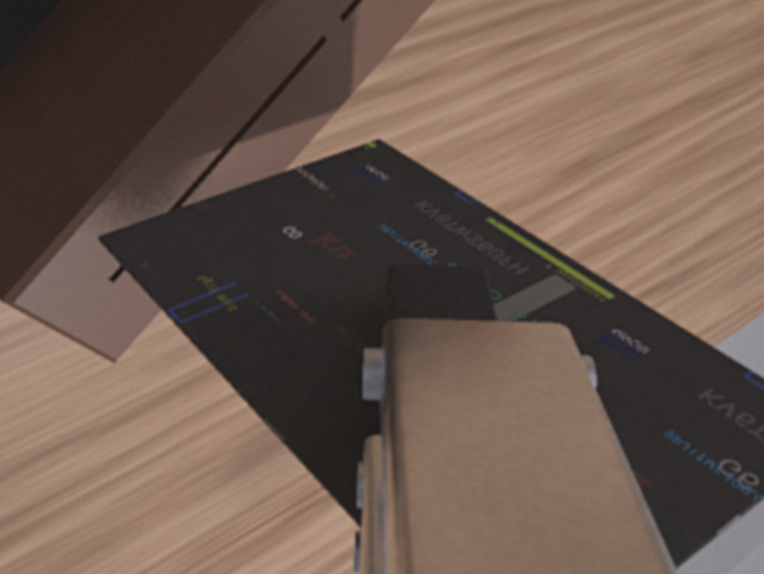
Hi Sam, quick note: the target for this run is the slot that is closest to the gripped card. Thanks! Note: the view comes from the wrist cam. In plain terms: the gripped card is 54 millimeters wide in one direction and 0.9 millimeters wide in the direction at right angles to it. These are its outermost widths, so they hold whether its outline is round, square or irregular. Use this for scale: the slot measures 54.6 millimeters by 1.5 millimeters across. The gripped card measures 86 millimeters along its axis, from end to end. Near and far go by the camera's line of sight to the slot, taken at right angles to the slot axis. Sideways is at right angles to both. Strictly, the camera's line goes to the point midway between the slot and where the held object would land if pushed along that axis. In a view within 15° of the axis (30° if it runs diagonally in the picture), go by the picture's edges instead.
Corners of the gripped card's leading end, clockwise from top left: (105, 232), (372, 139), (372, 144), (106, 237)
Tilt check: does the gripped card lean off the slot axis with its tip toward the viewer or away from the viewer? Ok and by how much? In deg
1 degree away
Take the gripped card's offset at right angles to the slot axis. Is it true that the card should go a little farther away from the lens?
No
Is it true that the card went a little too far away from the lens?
Yes
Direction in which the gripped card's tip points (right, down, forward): [-0.58, -0.53, 0.62]
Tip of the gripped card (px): (250, 184)
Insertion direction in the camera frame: [-0.59, -0.54, 0.60]
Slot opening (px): (217, 159)
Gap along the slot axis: 8 mm
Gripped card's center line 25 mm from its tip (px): (341, 257)
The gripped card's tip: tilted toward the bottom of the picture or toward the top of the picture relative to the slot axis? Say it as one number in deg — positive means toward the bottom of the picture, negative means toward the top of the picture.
0
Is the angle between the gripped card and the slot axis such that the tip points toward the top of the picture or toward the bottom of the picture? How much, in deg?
0 degrees
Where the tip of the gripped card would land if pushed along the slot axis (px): (224, 164)
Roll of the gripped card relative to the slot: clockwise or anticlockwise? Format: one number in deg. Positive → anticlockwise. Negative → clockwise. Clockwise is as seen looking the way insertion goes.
-36
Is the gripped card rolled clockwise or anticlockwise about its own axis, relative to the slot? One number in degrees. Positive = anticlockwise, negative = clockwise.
-36
